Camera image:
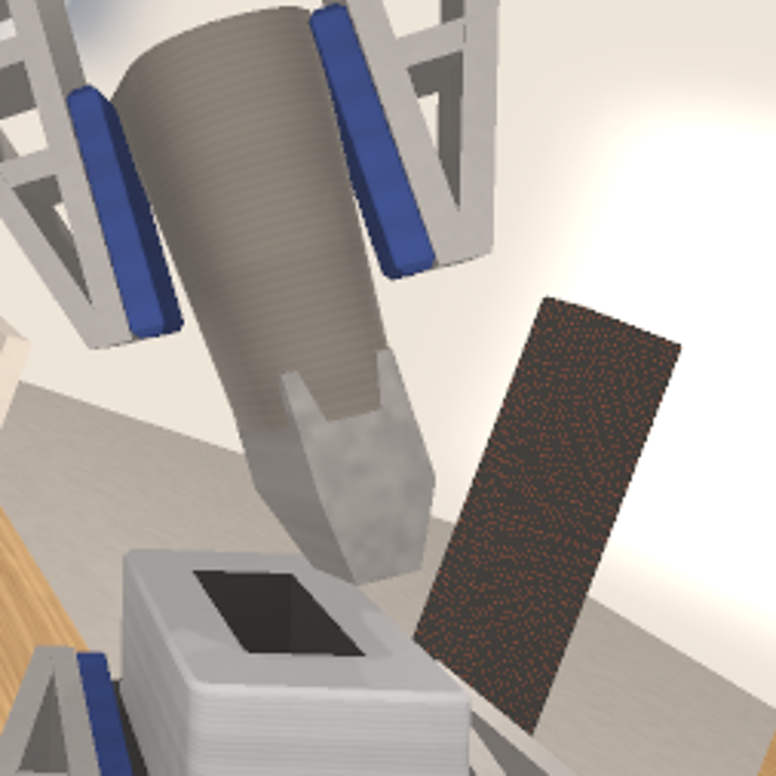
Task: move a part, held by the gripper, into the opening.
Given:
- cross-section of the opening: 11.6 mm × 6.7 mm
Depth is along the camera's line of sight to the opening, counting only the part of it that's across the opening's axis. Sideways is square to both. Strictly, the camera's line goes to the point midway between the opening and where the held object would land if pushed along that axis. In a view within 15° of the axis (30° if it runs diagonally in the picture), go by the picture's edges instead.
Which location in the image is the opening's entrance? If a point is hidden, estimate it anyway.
(270, 609)
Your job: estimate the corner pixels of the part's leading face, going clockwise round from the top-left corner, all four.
(313, 567), (370, 553), (421, 570), (357, 586)
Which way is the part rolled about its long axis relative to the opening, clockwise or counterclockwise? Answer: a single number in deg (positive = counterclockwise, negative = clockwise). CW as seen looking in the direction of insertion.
2
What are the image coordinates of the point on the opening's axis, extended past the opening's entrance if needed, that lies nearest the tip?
(272, 545)
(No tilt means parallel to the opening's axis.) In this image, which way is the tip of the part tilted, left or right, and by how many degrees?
Right, 18 degrees
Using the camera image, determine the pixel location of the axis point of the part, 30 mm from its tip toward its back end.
(212, 90)
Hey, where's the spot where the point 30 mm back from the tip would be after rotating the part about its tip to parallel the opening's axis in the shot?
(375, 54)
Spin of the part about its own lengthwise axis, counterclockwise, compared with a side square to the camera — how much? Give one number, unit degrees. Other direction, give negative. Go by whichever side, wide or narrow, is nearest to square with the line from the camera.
20
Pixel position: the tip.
(364, 568)
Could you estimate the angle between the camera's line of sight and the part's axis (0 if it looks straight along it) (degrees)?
77°
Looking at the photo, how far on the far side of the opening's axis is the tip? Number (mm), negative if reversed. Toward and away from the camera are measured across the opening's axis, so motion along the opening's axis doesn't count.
-1
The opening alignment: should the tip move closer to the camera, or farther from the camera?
farther
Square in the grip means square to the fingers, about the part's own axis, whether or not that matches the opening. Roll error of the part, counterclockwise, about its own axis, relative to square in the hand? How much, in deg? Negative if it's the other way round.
21
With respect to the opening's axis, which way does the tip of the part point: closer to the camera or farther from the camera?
closer
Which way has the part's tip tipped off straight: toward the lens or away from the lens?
Toward the lens, by 7°.
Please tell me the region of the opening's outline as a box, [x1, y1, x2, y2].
[191, 570, 367, 656]
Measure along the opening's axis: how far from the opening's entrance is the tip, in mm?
4 mm
